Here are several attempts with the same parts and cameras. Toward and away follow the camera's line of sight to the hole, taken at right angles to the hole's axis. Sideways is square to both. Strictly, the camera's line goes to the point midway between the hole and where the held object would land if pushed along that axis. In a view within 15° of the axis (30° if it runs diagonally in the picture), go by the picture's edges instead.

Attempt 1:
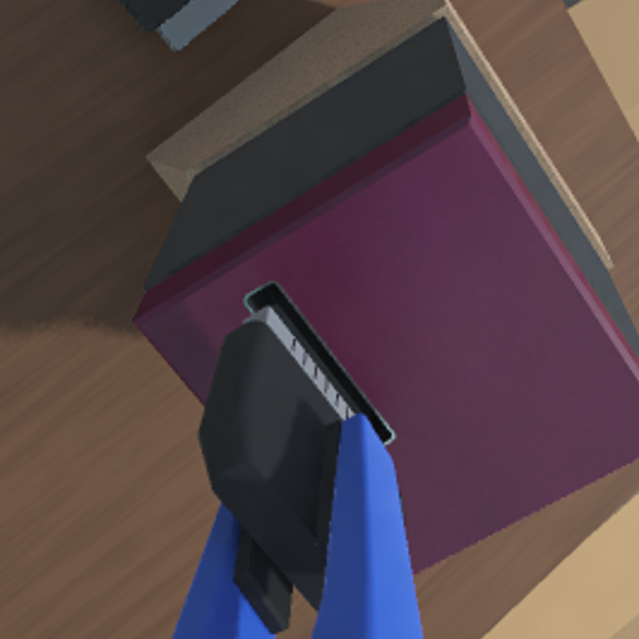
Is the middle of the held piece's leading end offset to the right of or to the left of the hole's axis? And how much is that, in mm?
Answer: 0 mm

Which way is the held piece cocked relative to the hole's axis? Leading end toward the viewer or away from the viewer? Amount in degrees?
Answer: 0 degrees

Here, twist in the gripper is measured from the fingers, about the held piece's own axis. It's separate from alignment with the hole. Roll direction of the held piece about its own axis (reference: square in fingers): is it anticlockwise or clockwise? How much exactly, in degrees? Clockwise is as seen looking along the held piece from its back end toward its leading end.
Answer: 6 degrees anticlockwise

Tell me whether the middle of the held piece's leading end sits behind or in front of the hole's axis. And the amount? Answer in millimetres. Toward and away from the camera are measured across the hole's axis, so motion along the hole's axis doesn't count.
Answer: 0 mm

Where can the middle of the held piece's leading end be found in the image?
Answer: [319, 392]

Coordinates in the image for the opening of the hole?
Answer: [321, 370]

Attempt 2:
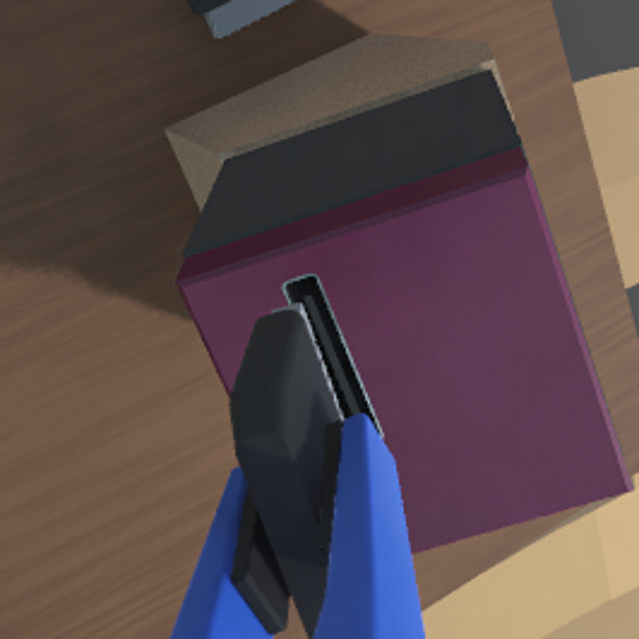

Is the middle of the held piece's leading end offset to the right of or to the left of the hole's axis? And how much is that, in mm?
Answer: 1 mm left

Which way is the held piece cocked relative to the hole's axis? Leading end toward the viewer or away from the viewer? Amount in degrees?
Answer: 4 degrees away

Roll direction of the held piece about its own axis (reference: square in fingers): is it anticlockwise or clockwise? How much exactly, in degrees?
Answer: 10 degrees clockwise

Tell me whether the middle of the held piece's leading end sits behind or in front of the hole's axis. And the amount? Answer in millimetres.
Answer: 4 mm in front

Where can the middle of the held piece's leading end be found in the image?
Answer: [321, 401]

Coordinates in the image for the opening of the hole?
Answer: [334, 363]

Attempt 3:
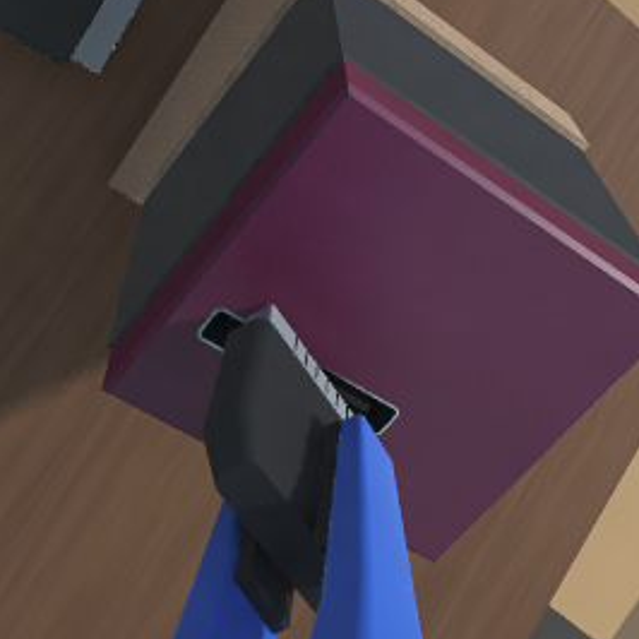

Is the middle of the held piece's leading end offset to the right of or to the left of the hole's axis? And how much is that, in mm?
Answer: 2 mm right

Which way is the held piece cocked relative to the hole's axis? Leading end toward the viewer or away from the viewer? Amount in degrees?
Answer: 5 degrees away

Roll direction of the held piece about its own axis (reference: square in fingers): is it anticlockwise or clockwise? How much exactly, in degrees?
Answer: 4 degrees anticlockwise

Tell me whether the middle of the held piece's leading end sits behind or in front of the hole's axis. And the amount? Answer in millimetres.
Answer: 2 mm behind

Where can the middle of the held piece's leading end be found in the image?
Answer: [319, 391]

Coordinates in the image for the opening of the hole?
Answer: [301, 374]

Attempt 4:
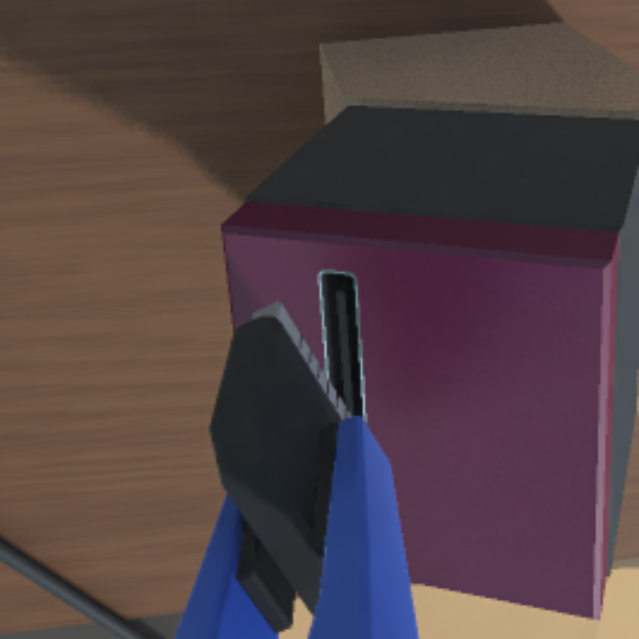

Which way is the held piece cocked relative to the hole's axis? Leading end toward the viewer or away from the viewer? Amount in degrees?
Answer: 10 degrees away

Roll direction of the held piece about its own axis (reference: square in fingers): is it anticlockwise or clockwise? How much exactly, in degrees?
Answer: 0 degrees

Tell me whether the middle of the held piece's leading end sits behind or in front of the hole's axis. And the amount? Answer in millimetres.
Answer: 2 mm in front

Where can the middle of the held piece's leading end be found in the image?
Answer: [319, 391]

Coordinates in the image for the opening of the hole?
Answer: [344, 366]

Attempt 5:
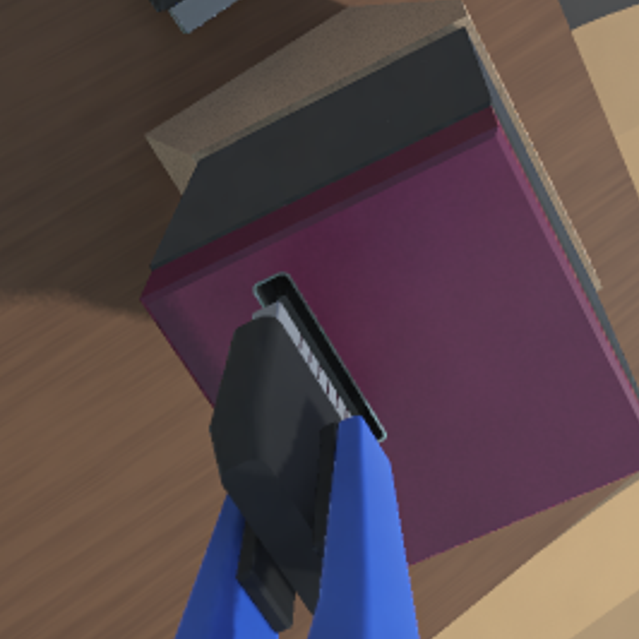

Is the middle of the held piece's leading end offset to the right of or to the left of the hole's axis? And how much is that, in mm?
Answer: 0 mm

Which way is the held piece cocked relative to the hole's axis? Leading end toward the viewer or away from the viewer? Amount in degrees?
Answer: 0 degrees

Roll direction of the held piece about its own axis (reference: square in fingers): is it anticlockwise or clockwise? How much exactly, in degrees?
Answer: 0 degrees

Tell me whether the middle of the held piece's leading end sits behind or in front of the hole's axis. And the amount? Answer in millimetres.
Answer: 0 mm

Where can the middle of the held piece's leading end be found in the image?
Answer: [319, 391]

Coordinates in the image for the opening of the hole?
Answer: [321, 364]

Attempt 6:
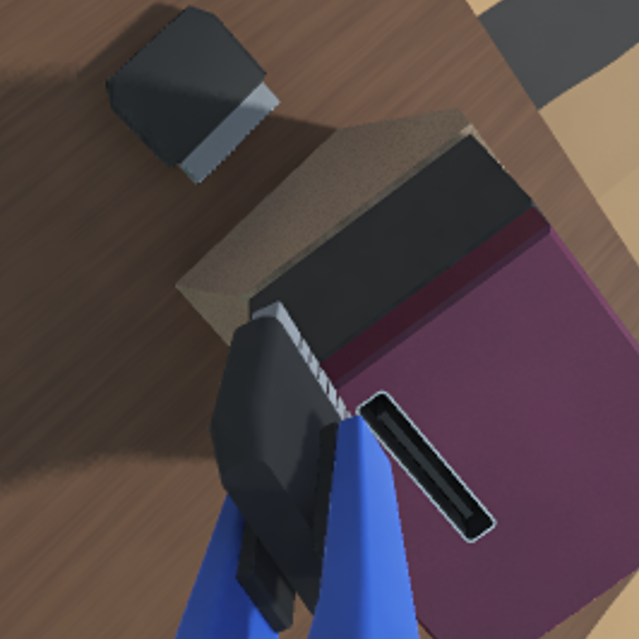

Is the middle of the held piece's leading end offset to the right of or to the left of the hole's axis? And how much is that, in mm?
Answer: 14 mm left

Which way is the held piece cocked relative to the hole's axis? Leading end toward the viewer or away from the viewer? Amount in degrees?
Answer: 4 degrees toward

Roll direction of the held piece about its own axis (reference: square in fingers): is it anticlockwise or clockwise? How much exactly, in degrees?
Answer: 0 degrees

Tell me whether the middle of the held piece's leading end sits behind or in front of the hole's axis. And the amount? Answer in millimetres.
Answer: 26 mm in front

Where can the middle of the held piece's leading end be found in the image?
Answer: [319, 391]

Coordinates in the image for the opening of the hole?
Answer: [427, 468]

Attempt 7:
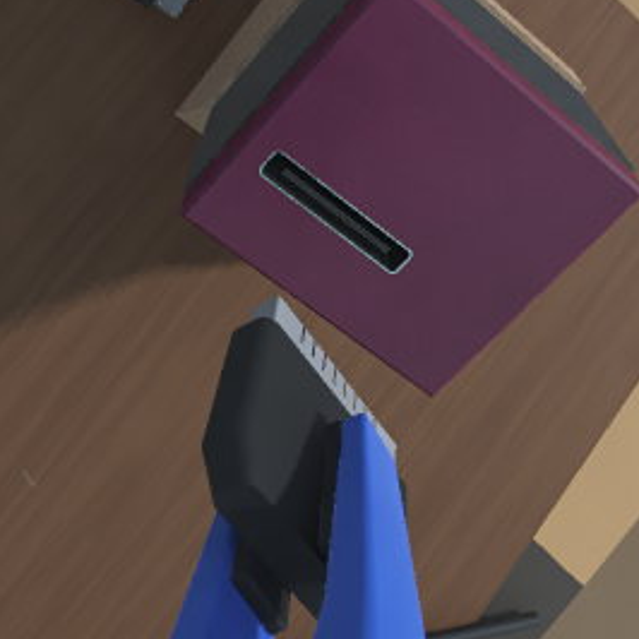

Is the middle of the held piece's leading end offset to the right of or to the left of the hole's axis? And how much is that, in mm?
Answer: 1 mm left

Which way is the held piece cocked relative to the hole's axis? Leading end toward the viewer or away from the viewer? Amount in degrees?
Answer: 5 degrees toward

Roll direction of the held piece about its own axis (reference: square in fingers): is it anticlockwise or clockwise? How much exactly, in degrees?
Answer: 4 degrees anticlockwise

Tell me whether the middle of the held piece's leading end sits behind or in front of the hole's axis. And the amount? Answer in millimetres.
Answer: 5 mm behind

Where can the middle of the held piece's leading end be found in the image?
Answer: [327, 379]

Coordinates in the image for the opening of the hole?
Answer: [337, 213]

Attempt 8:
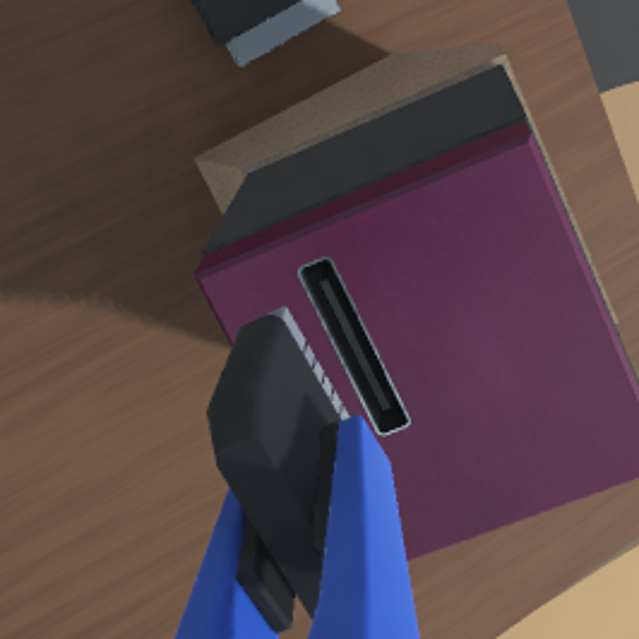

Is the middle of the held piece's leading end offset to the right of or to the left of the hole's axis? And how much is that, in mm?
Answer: 4 mm left

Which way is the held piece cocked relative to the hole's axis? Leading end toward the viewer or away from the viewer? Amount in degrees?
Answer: 0 degrees

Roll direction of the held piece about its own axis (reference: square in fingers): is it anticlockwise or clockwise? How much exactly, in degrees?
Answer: 0 degrees

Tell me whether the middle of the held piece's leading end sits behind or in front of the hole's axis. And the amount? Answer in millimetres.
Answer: 0 mm

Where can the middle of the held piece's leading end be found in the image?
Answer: [323, 400]

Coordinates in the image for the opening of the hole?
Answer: [355, 348]
